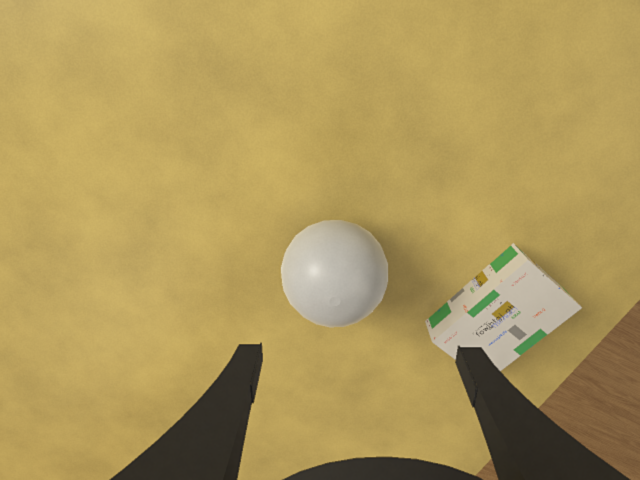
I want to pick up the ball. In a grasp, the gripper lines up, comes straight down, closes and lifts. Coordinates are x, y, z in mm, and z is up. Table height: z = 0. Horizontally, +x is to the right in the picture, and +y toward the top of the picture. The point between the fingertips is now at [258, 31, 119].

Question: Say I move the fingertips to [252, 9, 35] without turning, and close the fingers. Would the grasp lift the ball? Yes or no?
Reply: Yes
